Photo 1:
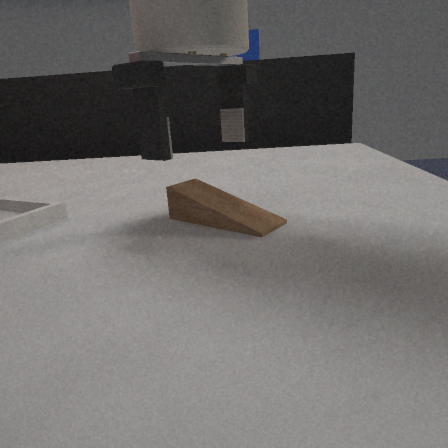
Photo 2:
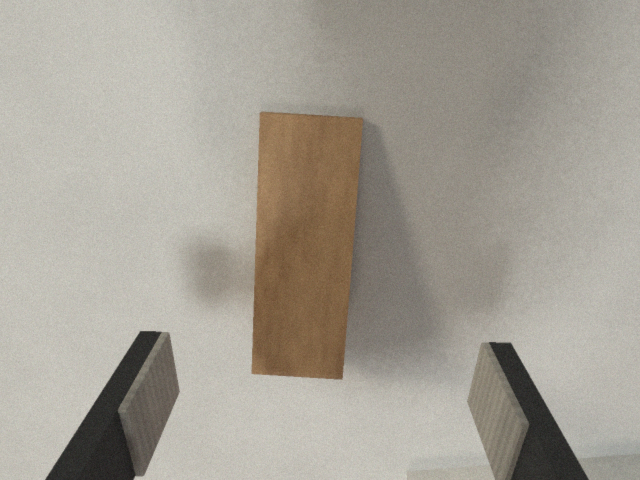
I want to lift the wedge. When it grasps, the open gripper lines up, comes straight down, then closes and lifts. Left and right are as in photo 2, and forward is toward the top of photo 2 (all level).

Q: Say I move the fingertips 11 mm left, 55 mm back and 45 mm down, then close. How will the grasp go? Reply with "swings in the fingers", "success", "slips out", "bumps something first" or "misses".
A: misses

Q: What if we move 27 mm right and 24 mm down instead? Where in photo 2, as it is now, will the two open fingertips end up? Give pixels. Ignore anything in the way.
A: (283, 312) and (537, 320)

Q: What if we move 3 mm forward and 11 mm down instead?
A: (185, 330) and (464, 339)

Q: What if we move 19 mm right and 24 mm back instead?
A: (251, 425) and (526, 435)

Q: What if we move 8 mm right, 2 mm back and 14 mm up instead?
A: (191, 407) and (521, 419)

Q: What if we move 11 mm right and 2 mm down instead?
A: (215, 357) and (509, 367)
